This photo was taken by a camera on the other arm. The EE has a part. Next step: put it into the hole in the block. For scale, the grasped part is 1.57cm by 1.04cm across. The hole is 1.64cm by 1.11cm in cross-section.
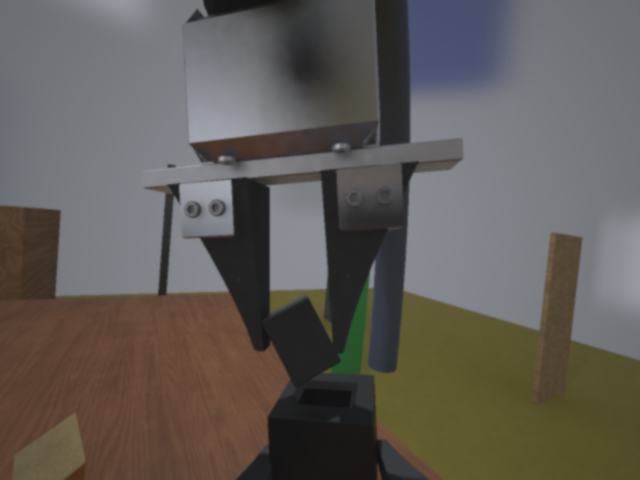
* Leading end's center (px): (317, 369)
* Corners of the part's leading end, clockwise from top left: (297, 376), (336, 353), (340, 362), (297, 387)
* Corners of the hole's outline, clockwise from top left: (304, 382), (351, 385), (348, 404), (295, 400)
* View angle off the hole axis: 62.0°
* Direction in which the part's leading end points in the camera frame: [0.47, 0.88, -0.06]
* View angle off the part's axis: 72.6°
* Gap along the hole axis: 8.5 mm
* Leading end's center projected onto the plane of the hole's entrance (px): (319, 396)

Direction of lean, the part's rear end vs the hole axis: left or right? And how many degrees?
Left, 25.2°

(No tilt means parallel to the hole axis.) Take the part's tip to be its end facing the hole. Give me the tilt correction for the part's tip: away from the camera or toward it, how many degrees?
Away from the camera, 4.8°

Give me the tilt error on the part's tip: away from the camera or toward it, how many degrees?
Toward the camera, 4.8°

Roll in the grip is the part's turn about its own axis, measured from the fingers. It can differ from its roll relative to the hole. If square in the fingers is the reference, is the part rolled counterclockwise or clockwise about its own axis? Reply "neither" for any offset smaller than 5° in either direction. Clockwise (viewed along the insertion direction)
Counterclockwise

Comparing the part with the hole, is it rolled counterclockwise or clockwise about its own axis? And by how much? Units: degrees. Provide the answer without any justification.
Counterclockwise, 16.9°

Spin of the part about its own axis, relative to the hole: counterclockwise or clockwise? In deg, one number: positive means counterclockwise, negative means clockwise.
16.9

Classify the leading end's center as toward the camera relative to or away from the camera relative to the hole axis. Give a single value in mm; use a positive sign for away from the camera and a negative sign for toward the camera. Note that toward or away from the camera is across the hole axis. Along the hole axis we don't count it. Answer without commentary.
-2.2

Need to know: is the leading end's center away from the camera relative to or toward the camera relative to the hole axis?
Toward
